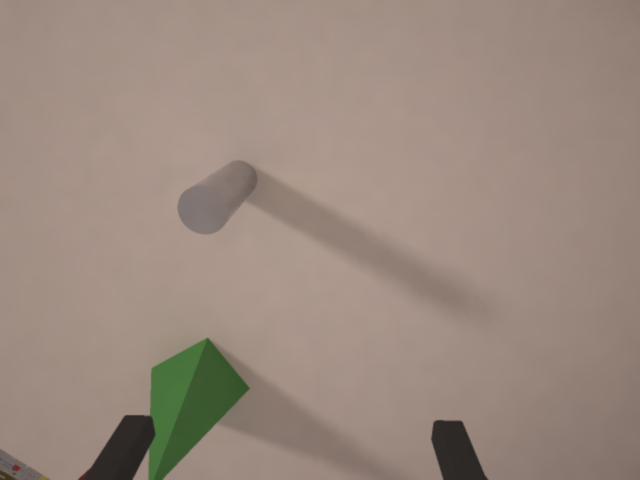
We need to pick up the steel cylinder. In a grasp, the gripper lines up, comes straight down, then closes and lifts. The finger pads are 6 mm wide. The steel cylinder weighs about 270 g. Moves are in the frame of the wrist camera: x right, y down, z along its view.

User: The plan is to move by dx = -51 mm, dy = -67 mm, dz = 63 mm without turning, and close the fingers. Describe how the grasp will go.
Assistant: The fingers miss it, and close on air.
